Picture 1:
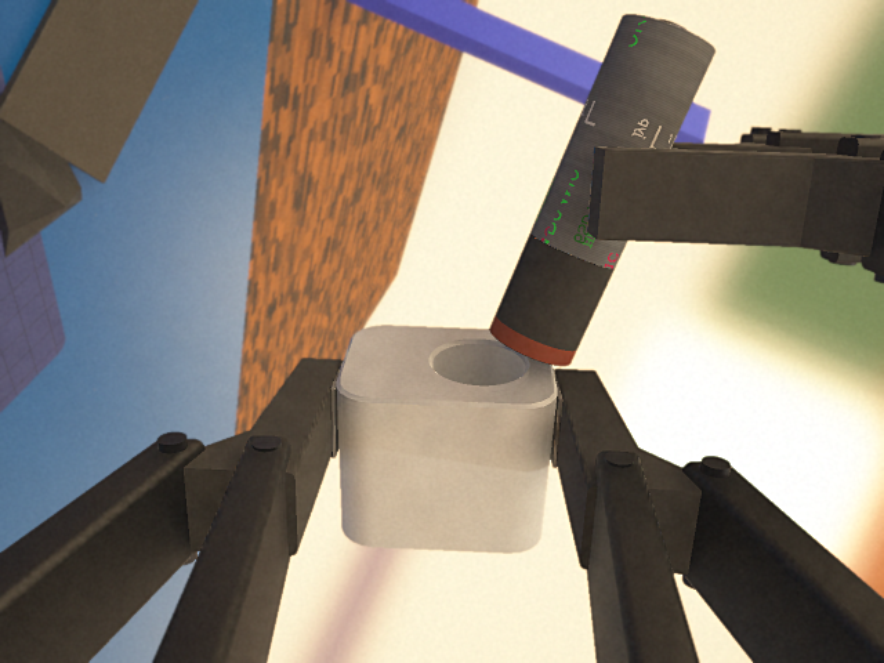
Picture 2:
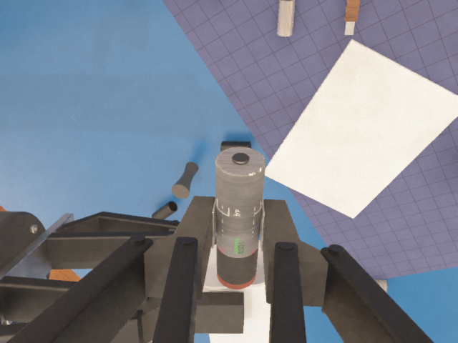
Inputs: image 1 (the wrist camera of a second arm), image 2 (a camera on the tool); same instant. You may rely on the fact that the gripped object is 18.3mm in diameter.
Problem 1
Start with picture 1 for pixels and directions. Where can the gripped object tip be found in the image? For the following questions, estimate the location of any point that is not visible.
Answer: (529, 346)

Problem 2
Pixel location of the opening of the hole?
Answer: (479, 360)

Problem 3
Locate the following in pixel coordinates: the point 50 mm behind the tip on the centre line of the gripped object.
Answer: (634, 111)

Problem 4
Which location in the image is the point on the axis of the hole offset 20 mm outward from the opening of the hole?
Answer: (484, 270)

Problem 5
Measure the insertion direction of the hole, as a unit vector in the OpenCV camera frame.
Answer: [-0.03, 0.90, 0.43]

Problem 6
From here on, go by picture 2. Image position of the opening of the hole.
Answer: (237, 268)

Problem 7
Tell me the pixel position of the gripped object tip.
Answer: (236, 273)

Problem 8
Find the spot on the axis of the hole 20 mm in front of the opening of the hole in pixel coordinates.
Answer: (232, 231)

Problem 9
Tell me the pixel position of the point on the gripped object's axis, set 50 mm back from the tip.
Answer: (239, 191)

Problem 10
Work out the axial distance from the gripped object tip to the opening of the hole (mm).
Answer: 3.6 mm

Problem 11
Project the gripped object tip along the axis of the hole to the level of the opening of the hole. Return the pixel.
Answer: (237, 280)

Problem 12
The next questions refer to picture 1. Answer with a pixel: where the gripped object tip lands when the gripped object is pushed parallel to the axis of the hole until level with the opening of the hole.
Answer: (528, 362)

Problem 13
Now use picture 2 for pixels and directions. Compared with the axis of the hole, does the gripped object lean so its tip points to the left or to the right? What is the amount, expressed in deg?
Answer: left, 6°

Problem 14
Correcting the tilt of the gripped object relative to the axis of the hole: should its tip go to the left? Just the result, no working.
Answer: no

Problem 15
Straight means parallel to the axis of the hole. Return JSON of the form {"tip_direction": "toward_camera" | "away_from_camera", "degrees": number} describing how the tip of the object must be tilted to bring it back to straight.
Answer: {"tip_direction": "toward_camera", "degrees": 20}

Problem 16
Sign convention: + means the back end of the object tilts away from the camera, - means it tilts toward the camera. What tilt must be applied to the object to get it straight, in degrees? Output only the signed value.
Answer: +20

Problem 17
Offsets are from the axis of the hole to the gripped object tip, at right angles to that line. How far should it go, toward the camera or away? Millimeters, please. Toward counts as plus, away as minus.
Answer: -10.2 mm

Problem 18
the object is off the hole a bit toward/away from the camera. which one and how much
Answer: toward, 10.2 mm
